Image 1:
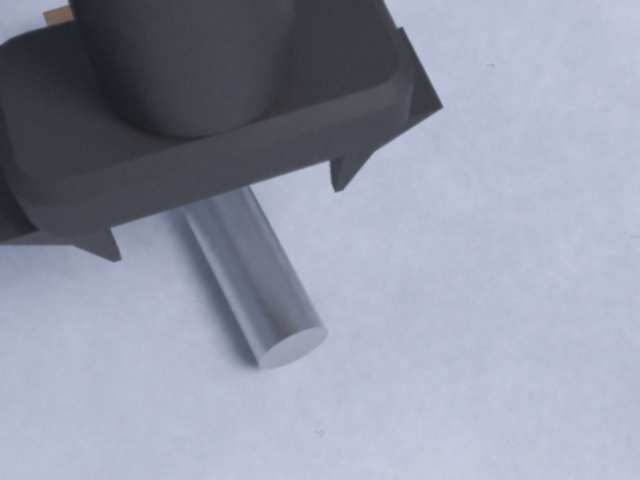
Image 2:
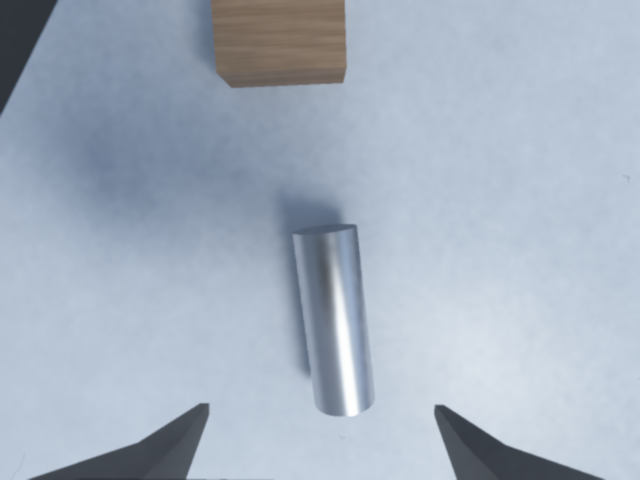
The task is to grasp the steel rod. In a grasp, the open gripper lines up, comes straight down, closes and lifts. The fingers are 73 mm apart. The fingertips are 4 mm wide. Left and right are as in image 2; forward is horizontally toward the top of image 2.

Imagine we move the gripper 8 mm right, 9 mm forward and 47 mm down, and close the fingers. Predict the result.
It slips out of the fingers as they lift.

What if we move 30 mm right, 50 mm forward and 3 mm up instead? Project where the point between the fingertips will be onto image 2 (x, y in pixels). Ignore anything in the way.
(422, 259)

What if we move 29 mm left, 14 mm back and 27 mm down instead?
(249, 403)

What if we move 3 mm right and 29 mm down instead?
(328, 367)

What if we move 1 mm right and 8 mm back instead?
(325, 429)

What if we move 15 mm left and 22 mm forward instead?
(274, 342)

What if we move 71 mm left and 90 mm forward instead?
(80, 123)
